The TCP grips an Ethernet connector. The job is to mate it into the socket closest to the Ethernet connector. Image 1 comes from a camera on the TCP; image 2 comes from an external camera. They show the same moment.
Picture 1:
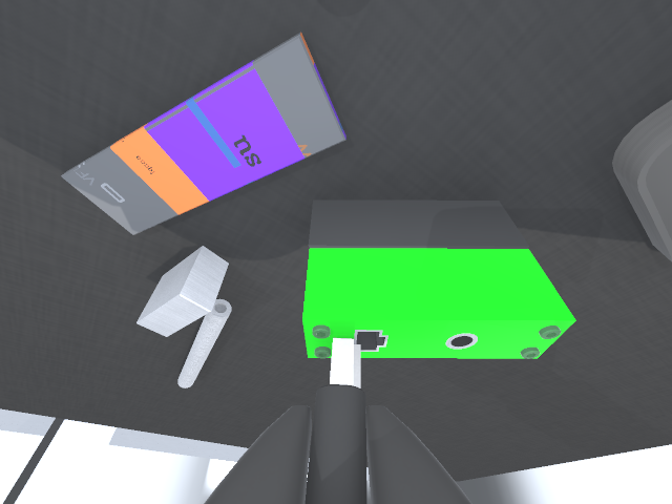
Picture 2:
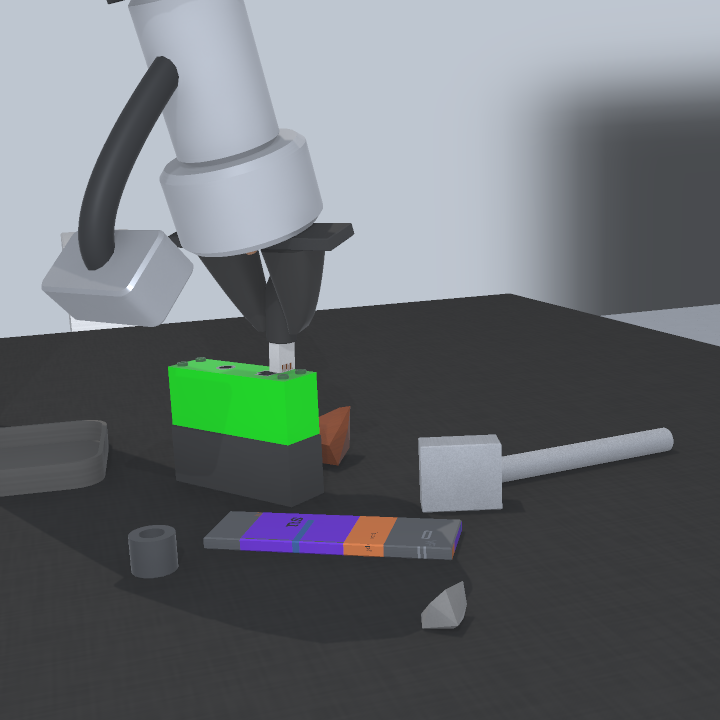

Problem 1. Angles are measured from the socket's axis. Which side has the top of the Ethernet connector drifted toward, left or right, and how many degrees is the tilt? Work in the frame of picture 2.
Right, 2°

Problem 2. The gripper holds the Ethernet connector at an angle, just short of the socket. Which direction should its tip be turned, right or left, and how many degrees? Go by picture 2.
Right, 2 degrees

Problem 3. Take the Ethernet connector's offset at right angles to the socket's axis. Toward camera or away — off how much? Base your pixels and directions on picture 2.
5.1 mm toward the camera.

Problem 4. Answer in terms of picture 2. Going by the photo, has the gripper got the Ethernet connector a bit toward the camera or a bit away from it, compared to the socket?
A bit toward the camera, 5.1 mm.

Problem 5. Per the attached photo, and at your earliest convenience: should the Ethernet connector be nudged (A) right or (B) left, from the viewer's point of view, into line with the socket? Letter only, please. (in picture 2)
B

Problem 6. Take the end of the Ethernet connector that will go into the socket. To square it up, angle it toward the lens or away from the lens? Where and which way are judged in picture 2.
Toward the lens

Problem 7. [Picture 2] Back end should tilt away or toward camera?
away
